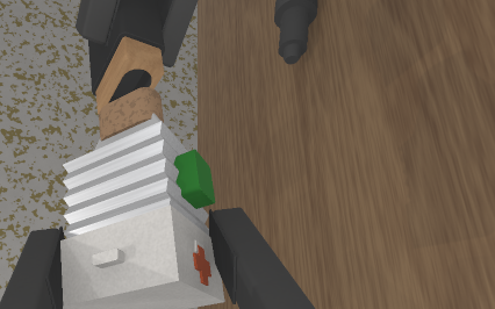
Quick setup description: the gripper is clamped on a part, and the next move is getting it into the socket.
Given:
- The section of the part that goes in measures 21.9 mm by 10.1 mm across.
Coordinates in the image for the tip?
(129, 105)

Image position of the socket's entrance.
(129, 93)

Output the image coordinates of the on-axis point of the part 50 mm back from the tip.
(141, 250)

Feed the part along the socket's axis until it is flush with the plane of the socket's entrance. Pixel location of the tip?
(125, 75)

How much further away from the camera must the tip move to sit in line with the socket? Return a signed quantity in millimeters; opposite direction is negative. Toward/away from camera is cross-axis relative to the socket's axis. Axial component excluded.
+8.5

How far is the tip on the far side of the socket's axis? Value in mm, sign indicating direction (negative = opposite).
-8.5

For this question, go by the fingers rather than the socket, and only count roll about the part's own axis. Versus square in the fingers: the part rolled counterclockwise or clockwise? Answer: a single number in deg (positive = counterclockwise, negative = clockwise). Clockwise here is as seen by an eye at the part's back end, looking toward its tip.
+28

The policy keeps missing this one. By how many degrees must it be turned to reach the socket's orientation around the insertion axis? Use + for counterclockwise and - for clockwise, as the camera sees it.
33°

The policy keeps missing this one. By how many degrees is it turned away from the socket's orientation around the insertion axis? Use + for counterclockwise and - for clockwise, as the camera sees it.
-33°

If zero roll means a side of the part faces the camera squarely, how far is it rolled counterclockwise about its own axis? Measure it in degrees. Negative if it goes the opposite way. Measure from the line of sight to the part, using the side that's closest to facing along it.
+28

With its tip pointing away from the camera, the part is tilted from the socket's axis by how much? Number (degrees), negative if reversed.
-2

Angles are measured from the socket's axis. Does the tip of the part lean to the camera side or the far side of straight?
It leans to the camera side, by 2°.

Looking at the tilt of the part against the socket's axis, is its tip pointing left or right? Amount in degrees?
right, 1°
